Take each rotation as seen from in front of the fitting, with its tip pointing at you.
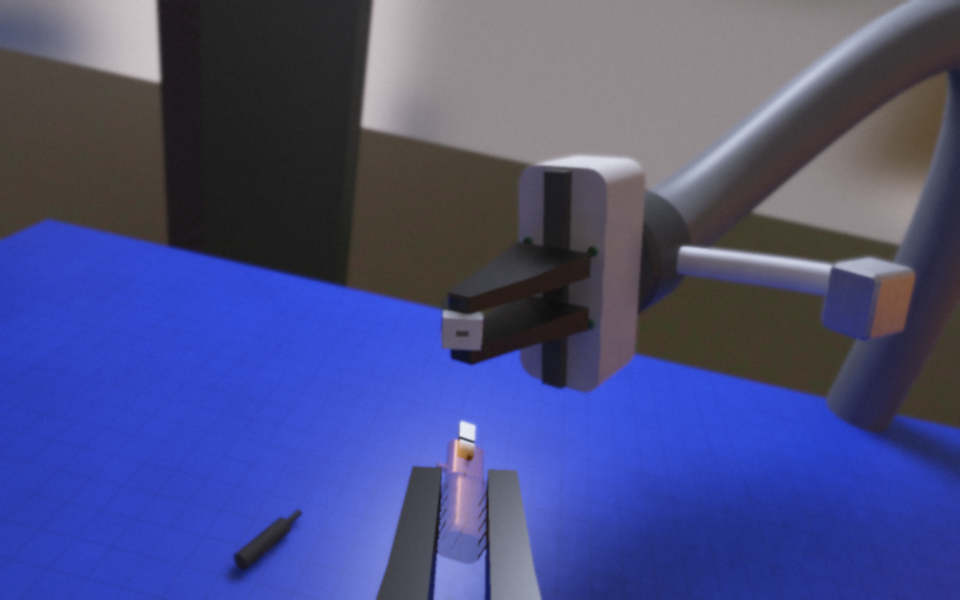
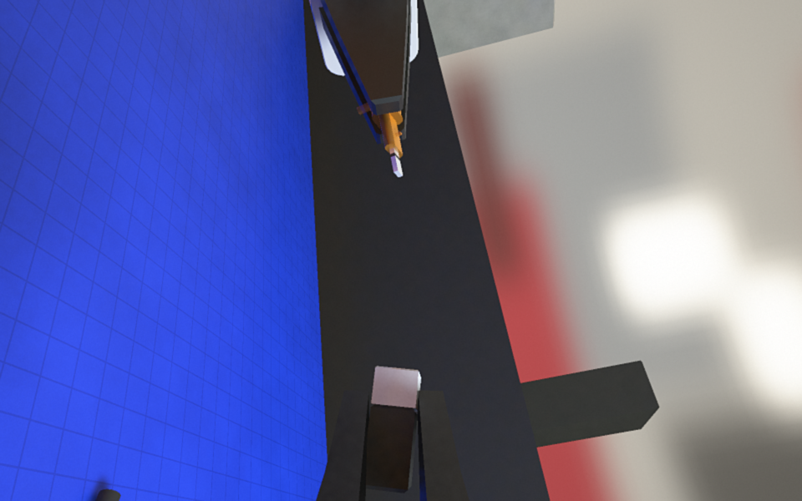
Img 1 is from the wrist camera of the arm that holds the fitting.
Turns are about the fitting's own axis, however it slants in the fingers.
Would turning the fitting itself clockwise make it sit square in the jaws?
Yes
